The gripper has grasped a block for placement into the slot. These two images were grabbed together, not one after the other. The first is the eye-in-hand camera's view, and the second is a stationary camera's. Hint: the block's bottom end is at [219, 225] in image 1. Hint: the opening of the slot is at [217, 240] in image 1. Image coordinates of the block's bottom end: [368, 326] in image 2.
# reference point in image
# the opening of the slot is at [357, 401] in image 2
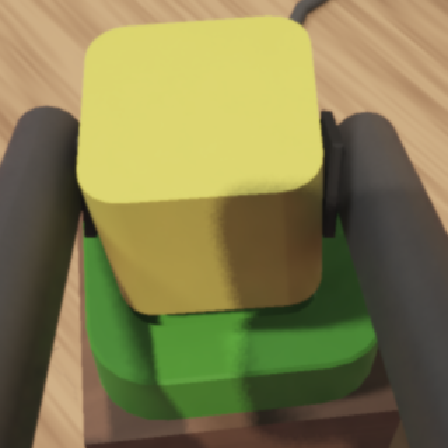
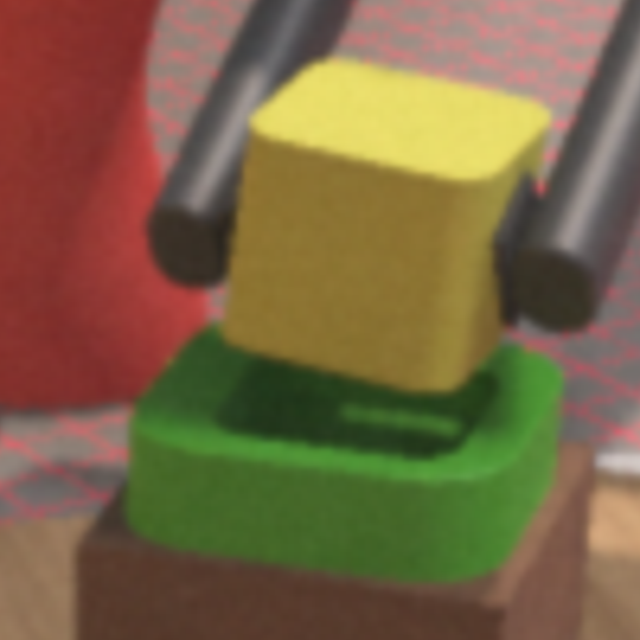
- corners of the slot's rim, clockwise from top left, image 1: [118, 175], [295, 161], [324, 310], [128, 329]
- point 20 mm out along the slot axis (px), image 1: [215, 169]
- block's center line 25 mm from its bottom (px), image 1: [202, 126]
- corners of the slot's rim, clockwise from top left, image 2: [270, 340], [512, 370], [451, 465], [200, 431]
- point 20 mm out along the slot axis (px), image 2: [366, 262]
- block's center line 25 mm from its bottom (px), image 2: [396, 153]
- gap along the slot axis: 9 mm
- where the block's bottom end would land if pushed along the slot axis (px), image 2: [364, 390]
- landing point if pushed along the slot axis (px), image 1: [219, 256]

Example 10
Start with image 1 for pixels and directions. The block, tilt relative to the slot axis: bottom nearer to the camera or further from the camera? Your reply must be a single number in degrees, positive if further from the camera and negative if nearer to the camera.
1

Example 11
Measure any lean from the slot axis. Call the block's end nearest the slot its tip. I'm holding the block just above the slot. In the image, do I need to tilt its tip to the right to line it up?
No

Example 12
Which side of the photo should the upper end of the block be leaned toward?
The right.

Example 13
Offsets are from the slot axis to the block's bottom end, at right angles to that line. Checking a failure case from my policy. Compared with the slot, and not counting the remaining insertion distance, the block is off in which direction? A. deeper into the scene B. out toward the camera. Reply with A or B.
B

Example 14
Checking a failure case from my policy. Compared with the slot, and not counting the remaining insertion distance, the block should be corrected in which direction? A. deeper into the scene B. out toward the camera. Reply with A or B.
A

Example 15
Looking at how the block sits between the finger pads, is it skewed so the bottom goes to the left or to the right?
right

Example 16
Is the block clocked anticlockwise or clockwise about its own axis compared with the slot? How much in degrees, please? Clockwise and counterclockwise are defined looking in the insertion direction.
clockwise, 5 deg

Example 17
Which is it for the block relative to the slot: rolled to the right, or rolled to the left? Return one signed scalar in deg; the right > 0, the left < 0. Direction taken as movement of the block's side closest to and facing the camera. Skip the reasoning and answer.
-5
